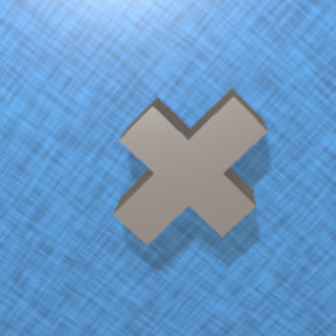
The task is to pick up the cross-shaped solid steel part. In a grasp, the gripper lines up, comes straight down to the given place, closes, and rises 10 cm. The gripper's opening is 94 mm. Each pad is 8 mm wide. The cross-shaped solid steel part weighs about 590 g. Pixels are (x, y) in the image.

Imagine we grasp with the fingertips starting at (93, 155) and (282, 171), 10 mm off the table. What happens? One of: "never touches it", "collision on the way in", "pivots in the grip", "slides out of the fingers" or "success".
success
